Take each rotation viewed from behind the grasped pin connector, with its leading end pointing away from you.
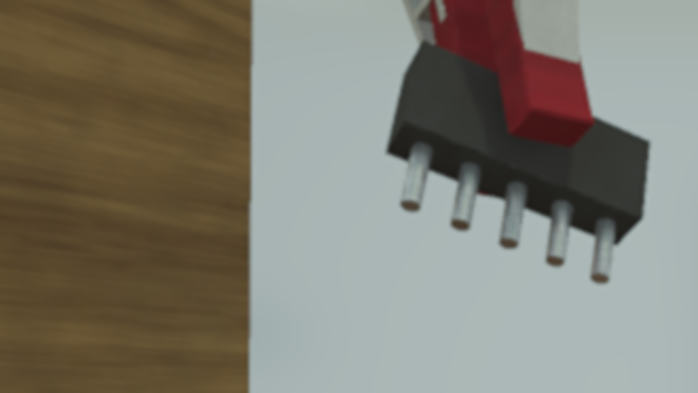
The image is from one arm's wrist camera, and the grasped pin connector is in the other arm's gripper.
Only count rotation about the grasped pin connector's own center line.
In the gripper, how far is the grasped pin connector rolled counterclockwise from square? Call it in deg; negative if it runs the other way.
-5
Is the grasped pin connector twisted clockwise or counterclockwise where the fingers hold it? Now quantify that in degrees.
clockwise, 5°
